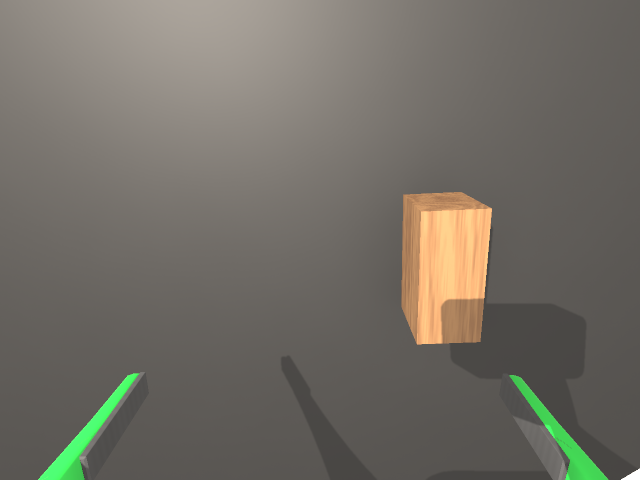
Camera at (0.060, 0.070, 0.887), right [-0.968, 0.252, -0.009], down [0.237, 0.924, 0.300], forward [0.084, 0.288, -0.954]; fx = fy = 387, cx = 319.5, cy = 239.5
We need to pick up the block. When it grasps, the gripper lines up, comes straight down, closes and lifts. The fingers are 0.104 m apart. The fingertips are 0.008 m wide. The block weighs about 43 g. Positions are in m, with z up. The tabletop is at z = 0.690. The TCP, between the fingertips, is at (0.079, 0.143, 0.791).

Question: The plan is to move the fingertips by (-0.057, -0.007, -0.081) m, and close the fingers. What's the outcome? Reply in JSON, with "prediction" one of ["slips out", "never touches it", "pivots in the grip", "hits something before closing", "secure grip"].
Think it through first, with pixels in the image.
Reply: Open fingertips: (327, 235) and (545, 235)
Their height above the table: 0.020 m
Way in: clear.
The fingers overlap it by 0.019 m from their tips.
Width at the pads: 0.029 m
Once gripped, the pads press on it head-on.
Weight: about 43 g
Center of mass: (439, 264), 0.015 m horizontally from the middle of where it's gripped
The pads can hold that.
Answer: {"prediction": "secure grip"}

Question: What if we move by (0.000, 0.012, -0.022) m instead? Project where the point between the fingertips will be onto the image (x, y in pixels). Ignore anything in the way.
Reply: (331, 371)

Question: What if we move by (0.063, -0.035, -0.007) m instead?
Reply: (90, 314)
